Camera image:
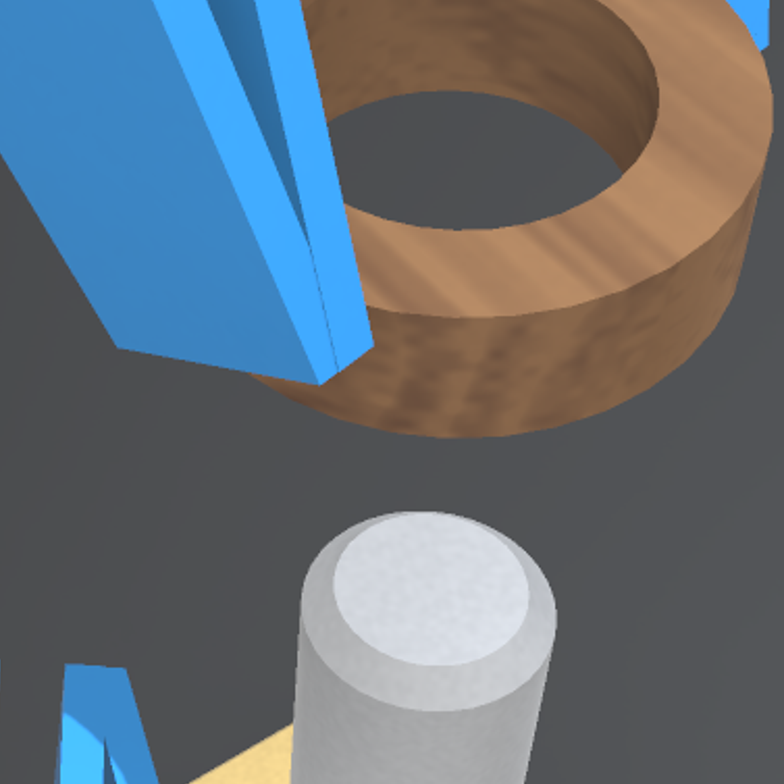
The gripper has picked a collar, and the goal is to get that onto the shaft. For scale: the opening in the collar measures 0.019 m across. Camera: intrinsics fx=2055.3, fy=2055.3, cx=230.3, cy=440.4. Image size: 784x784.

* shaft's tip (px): (431, 587)
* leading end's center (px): (450, 216)
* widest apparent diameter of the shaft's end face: 195 px
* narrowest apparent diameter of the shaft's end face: 150 px
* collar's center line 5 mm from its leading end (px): (455, 144)
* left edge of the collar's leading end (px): (168, 191)
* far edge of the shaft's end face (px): (440, 515)
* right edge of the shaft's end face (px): (528, 600)
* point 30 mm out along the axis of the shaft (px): (478, 232)
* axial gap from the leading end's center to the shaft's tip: 34 mm
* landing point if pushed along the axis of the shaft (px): (402, 622)
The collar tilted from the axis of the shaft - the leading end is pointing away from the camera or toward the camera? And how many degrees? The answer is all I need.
away, 5°
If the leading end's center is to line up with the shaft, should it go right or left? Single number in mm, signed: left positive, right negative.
-2
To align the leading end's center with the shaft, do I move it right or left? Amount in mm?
right, 2 mm
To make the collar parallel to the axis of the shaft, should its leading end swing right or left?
left
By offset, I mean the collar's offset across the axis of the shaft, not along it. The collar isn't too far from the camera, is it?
No, it isn't.
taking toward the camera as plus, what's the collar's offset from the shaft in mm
+3 mm
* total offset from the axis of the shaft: 4 mm
